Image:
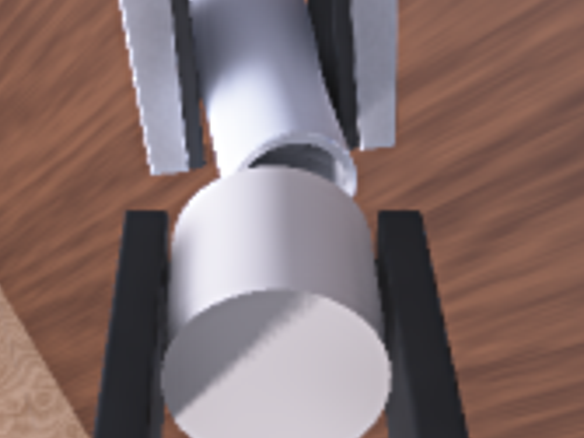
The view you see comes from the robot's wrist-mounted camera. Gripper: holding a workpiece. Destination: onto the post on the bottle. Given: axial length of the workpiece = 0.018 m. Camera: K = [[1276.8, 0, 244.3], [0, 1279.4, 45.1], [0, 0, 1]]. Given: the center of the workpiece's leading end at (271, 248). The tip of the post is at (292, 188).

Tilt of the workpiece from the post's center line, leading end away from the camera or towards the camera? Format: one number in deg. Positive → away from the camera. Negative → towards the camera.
4.0
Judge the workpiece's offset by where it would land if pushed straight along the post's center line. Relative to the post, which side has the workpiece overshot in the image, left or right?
Left
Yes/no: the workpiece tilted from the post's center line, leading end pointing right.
Yes
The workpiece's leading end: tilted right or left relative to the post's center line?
Right
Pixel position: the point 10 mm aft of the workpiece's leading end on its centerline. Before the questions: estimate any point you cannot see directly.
(273, 315)
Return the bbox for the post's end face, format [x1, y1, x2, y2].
[226, 133, 356, 241]
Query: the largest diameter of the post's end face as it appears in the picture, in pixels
133
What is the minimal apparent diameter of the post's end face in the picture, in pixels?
106
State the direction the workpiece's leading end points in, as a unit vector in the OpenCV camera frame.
[0.00, -0.46, 0.89]
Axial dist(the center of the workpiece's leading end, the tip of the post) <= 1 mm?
No
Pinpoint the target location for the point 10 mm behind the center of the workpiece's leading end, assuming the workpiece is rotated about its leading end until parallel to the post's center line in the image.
(289, 318)
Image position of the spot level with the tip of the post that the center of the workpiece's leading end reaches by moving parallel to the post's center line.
(256, 191)
